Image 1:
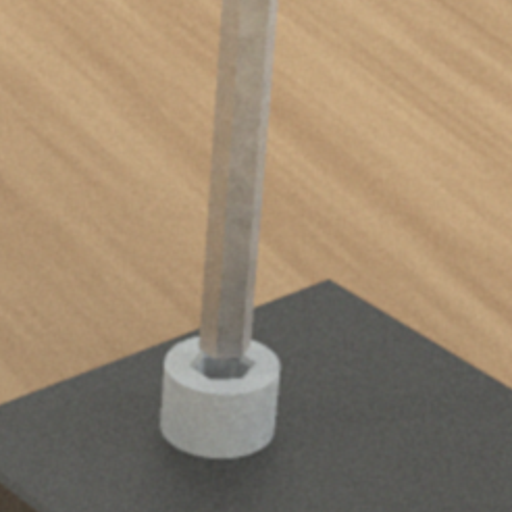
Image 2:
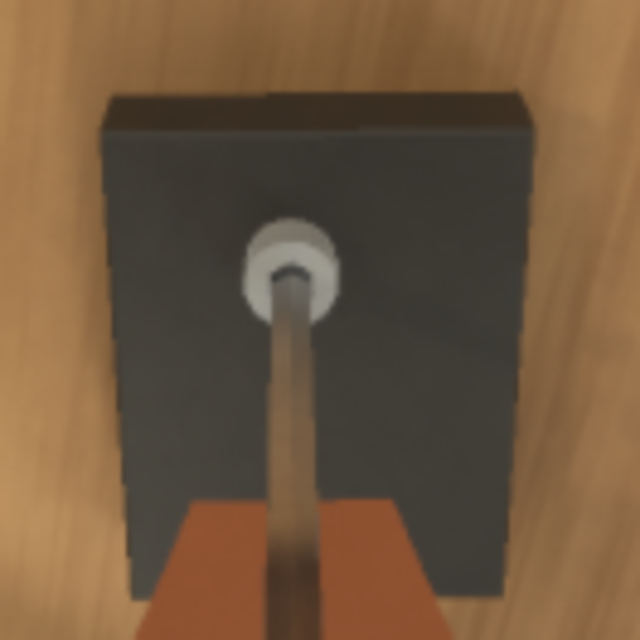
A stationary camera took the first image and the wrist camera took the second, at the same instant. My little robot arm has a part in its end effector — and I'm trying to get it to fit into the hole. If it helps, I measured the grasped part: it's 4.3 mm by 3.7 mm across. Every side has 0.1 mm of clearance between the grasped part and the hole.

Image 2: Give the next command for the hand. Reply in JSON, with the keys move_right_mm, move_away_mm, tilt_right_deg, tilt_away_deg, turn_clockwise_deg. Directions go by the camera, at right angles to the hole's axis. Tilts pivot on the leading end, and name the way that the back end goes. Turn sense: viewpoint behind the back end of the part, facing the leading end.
{"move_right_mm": 0.0, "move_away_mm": -0.1, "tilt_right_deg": 0, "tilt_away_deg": 1, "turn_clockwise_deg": 0}
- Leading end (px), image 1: [224, 349]
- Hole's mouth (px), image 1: [222, 364]
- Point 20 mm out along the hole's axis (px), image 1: [240, 143]
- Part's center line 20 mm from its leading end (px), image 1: [240, 126]
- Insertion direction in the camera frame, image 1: [0.03, 0.77, 0.63]
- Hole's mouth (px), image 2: [290, 285]
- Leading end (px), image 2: [290, 292]
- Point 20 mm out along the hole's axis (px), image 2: [291, 374]
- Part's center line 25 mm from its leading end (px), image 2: [291, 406]
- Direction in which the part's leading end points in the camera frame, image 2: [0.01, -0.46, 0.89]
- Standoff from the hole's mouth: 1 mm
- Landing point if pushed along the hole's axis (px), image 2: [290, 286]
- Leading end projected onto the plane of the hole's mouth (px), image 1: [223, 365]
